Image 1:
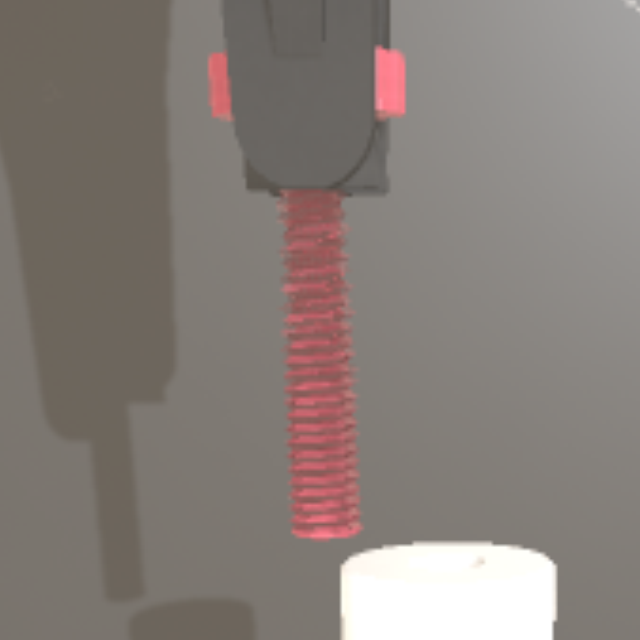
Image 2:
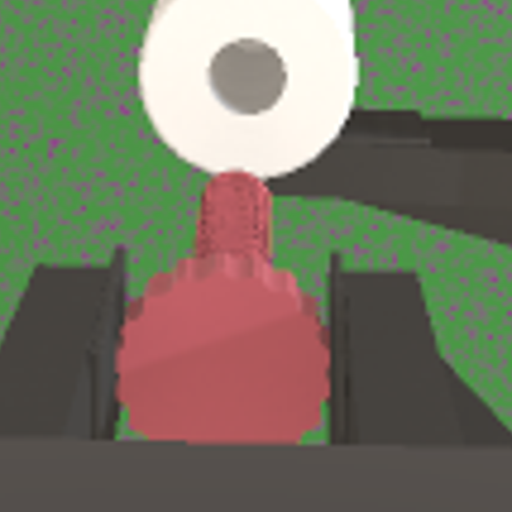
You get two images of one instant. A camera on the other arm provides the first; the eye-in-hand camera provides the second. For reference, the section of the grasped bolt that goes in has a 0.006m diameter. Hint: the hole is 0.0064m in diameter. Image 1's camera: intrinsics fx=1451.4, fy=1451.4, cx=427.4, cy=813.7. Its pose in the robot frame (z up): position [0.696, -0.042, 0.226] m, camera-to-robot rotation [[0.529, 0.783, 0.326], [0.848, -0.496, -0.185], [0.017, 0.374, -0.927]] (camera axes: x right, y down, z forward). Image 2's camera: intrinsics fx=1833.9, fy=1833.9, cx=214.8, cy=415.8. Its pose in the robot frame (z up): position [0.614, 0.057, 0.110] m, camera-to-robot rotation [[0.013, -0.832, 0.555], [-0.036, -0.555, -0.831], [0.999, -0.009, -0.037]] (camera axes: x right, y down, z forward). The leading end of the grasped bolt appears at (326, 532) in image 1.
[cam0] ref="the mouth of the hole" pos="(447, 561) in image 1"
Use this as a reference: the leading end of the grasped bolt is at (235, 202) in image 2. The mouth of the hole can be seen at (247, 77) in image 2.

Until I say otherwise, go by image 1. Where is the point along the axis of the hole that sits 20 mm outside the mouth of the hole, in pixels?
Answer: (444, 305)
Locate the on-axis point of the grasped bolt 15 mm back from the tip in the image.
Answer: (318, 341)
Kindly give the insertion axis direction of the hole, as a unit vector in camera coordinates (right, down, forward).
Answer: [0.01, 0.93, 0.36]
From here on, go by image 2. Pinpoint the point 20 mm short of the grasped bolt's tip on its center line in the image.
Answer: (229, 291)
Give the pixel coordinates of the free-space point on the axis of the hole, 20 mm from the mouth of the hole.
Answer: (239, 149)
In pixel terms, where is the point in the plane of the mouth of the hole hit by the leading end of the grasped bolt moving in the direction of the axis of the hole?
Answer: (236, 193)
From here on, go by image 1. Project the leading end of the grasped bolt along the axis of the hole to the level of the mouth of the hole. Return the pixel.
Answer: (327, 561)
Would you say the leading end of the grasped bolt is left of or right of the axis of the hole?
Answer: left
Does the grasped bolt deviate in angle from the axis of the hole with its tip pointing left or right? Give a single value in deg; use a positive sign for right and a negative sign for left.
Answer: 0
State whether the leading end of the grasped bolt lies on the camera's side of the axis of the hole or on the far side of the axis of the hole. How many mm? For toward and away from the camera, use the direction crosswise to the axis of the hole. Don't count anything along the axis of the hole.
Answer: 1.2 mm to the far side
